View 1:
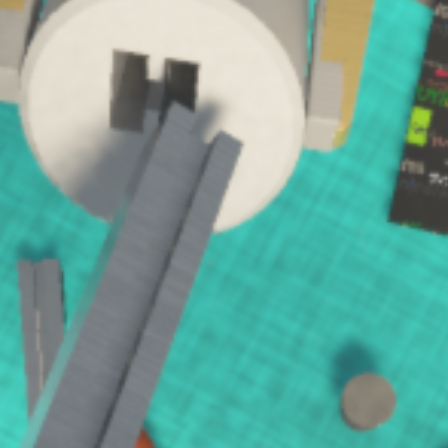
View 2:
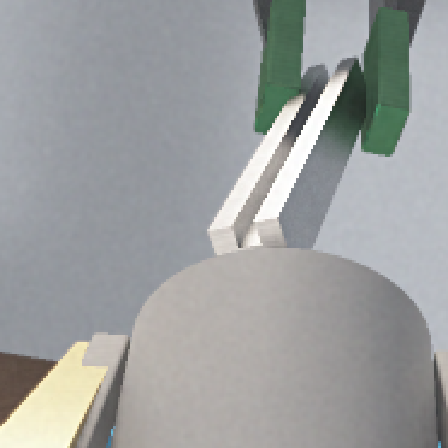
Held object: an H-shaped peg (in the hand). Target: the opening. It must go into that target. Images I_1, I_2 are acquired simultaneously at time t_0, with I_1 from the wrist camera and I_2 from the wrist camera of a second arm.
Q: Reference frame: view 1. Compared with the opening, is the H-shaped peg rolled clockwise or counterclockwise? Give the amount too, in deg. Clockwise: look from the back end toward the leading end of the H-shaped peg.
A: Clockwise, 21.9 degrees
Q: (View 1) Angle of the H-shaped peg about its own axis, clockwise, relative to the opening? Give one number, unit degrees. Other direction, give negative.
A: 21.9
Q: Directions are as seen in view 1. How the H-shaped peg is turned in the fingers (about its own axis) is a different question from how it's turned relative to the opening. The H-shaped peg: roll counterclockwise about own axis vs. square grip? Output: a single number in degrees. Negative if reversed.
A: -29.0
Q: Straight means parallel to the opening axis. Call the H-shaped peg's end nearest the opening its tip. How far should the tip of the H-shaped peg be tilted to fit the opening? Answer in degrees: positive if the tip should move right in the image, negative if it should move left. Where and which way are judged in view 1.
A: -8.5°
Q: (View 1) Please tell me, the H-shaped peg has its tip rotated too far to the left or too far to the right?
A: Too far to the right.
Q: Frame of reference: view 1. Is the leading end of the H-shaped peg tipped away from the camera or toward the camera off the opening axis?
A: Toward
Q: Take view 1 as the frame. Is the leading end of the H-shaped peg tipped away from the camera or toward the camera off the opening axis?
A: Toward
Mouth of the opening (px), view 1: x=153, y=96
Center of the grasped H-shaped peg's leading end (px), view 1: x=193, y=144
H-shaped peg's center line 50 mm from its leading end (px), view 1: x=99, y=386
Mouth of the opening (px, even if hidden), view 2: x=295, y=326
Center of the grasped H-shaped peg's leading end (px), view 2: x=253, y=256
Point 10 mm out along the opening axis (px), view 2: x=298, y=283
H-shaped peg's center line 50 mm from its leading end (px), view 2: x=306, y=152
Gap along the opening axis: 15.2 mm
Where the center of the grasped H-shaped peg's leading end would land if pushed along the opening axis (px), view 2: x=247, y=320
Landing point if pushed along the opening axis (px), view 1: x=200, y=99
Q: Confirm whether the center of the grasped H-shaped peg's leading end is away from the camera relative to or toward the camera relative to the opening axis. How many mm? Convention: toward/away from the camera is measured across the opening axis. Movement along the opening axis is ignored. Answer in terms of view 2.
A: Toward, 0.7 mm
